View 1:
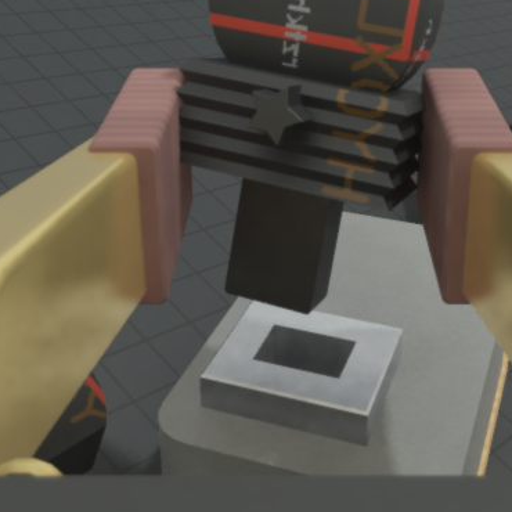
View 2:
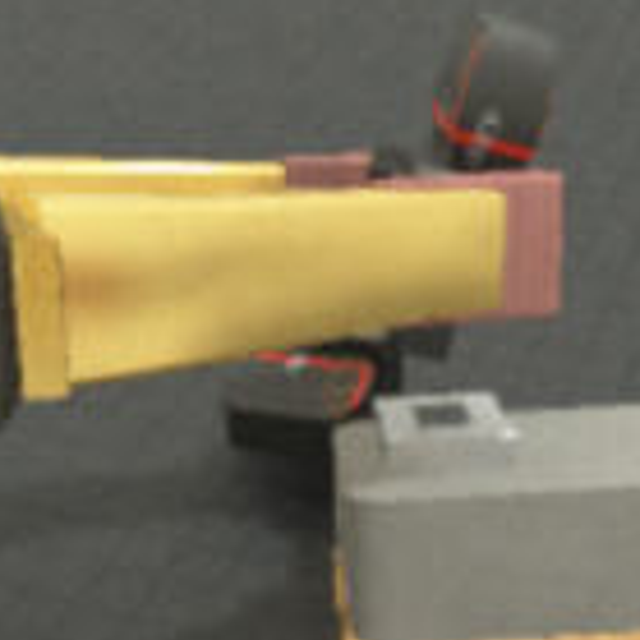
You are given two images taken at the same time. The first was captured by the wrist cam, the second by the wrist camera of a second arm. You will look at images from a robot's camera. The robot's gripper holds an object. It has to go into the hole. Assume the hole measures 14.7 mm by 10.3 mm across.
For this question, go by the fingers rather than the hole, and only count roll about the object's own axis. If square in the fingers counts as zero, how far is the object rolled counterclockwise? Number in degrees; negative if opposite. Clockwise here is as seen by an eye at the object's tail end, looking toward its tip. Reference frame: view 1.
-17
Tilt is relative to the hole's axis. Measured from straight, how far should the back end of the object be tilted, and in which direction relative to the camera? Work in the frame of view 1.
15°, toward the camera
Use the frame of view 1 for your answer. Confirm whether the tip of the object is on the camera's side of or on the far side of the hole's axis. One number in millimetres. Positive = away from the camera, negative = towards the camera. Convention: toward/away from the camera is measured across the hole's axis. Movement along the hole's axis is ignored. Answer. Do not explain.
-3
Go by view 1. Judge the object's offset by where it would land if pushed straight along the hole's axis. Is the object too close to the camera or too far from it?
Too close
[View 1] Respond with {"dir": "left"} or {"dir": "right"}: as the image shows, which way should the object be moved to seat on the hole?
{"dir": "right"}
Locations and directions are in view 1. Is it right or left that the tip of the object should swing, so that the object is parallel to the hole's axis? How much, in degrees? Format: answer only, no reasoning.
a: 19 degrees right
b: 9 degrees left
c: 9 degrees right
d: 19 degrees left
c
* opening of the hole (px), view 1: (305, 350)
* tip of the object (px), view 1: (275, 296)
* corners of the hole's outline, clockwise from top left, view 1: (274, 324), (356, 341), (339, 378), (252, 359)
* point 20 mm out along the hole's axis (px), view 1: (307, 245)
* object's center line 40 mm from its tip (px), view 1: (320, 42)
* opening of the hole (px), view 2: (441, 414)
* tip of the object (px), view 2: (415, 346)
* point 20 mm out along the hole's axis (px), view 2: (440, 309)
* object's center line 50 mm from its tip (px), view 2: (496, 78)
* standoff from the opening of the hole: 12 mm
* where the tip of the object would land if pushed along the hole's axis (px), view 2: (417, 410)
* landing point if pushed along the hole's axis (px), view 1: (275, 360)
